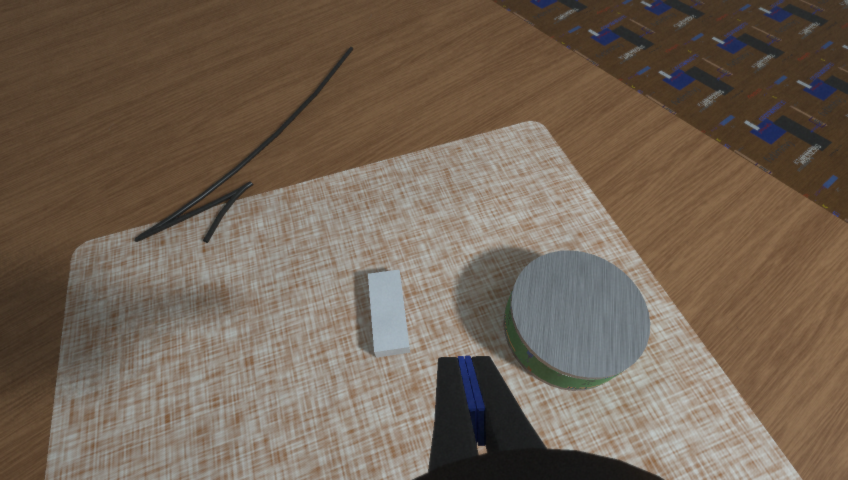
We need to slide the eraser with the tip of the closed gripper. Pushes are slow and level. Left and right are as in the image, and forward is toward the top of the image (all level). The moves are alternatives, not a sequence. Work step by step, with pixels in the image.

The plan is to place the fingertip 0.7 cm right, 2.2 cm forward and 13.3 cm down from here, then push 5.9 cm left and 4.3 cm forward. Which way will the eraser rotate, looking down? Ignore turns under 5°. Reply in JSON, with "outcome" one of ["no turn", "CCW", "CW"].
Center of mass: [388, 311]
Path: [459, 389] to [372, 325]
Looking along the push, its line passes 1.4 cm left of the center of mass.
Pushing on the left turns it clockwise.
Answer: {"outcome": "CW"}

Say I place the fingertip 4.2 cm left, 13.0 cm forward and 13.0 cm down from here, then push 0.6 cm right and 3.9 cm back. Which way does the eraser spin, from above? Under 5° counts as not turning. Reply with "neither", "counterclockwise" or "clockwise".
Center of mass: [388, 311]
Path: [390, 243] to [396, 289]
Looking along the push, its line passes 0.7 cm left of the center of mass.
Pushing on the left turns it clockwise.
Answer: clockwise

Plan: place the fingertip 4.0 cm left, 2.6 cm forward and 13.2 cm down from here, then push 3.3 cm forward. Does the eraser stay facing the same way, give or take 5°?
Center of mass: [388, 311]
Path: [386, 382] to [388, 332]
The line of the push goes through the center of mass.
That leaves almost no lever to turn it.
Answer: Yes.
